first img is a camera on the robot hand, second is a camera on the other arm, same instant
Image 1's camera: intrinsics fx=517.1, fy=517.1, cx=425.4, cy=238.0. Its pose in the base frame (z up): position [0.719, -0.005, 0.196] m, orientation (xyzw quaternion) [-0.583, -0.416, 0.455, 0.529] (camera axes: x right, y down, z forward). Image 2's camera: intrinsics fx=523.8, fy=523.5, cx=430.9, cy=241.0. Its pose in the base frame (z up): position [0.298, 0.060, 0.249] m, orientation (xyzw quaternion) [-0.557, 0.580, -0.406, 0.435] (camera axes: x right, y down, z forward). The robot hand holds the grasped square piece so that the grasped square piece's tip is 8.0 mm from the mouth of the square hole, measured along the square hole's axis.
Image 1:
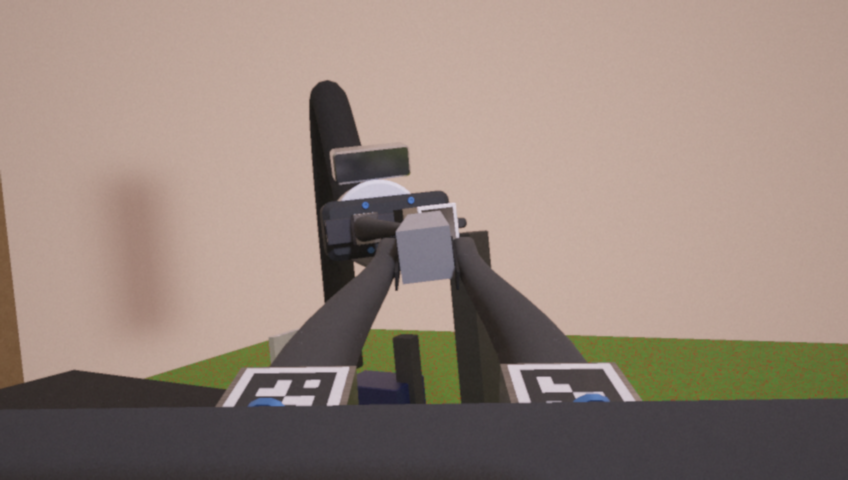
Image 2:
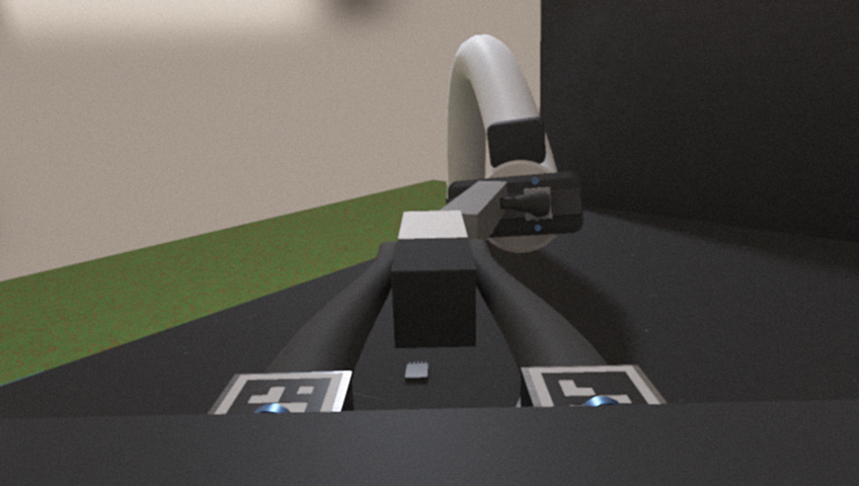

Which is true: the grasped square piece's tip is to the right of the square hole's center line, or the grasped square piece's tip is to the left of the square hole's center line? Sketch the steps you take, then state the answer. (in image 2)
Tip at x=456, y=233, square hole at x=432, y=238
Gap along the axis ≈ 8.0 mm
Pushed straight in, it lands at x=457, y=239
Its miss has a component of 24.6 px to the right
Scale that way ≈ 2.84 px/mm
Offset = 24.6 / 2.84 = 8.7 mm
Answer: Right
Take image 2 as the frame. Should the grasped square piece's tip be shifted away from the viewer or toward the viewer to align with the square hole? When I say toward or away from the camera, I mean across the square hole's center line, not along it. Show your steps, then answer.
Image 2: tip at x=456, y=233, square hole at x=432, y=238
Image 1: tip at x=425, y=228, square hole at x=438, y=224
Let g be the gap along the axis, d the offset away from image 2's camera, and s the offset to the right in image 2
s ≈ 8.7 mm
In image 2 it looks 1.3 mm out along the axis: 0.26 g - 0.96 d + 0.09 s = 1.3
In image 1 it looks -6.1 mm out along the axis: 0.27 g + 0.04 d - 0.96 s = -6.1
Solving: g = 8.1 mm, d = 1.7 mm
Answer: Toward
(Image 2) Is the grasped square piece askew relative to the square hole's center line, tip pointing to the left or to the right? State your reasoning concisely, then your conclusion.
Tip at x=456, y=233
50 mm back along its center line: x=478, y=210
If it were straight, that would be at x=451, y=206
The difference has a component of 26.8 px to the right
At about 2.18 px/mm, that's 26.8 / 2.18 = 12.3 mm
Its back end leans asin(12.3 / 50) = 14° that way, so its tip points to the left
Answer: Left
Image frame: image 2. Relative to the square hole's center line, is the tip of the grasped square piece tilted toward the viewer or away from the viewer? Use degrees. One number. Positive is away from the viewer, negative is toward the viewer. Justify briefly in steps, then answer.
Tip at x=456, y=233
50 mm back along its center line: x=478, y=210
If it were straight, that would be at x=451, y=206
The difference has a component of 6.2 px away from the viewer
At about 2.13 px/mm, that's 6.2 / 2.13 = 2.9 mm
Its back end leans asin(2.9 / 50) = 3° that way, so its tip points toward the viewer
Answer: -3
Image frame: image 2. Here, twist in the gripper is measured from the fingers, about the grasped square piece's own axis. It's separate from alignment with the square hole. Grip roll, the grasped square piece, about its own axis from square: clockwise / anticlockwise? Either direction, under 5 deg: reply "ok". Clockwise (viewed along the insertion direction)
Anticlockwise
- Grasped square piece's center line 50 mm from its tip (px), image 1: x=425, y=239
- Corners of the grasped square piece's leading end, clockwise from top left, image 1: x=407, y=214, x=439, y=210, x=443, y=242, x=411, y=246
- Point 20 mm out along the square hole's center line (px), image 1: x=450, y=225
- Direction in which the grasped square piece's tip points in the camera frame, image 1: [0.00, -0.10, 1.00]
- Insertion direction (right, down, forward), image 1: [-0.24, -0.03, 0.97]
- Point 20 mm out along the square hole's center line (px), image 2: x=432, y=224
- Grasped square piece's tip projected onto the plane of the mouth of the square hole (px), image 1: x=421, y=228
